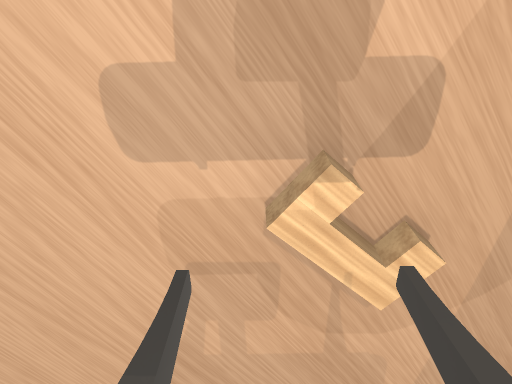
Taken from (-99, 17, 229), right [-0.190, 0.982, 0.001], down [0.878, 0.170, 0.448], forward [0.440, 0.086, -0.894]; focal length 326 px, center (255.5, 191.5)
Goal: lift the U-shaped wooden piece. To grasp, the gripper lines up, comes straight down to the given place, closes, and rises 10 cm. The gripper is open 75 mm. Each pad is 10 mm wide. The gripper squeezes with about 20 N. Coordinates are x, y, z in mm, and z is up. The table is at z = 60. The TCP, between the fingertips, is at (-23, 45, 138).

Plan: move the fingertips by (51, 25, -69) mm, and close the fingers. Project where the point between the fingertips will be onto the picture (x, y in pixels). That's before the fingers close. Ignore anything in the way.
(300, 270)

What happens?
A finger hits the U-shaped wooden piece on the way in.

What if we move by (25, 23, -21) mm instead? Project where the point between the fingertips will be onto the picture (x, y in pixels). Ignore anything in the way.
(324, 294)

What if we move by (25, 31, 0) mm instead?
(353, 335)
